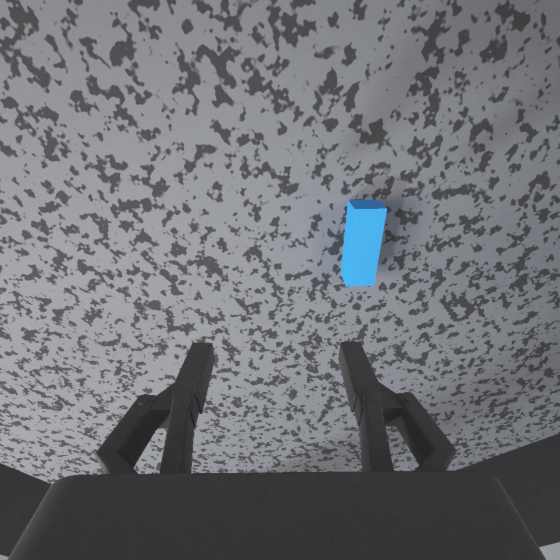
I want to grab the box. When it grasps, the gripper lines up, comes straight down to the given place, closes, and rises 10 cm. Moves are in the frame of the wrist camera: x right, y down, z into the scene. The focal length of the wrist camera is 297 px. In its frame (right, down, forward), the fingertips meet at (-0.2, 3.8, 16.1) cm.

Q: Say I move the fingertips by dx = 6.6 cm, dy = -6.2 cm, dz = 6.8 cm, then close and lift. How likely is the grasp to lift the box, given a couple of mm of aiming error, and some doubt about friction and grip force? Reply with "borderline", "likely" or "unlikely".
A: likely

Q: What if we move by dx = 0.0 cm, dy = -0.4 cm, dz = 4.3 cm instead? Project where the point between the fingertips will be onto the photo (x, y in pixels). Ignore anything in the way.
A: (277, 329)

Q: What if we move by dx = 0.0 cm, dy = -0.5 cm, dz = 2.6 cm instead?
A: (277, 332)

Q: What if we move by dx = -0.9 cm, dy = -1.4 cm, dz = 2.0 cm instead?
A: (262, 320)

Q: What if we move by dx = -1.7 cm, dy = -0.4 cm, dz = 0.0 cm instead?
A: (245, 343)

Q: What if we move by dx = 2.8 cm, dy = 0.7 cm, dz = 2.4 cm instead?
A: (322, 353)

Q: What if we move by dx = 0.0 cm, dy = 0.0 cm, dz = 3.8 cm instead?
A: (277, 337)

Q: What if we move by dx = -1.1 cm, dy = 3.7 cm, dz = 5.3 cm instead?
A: (262, 384)

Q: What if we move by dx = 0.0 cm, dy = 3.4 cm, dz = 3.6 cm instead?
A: (277, 389)
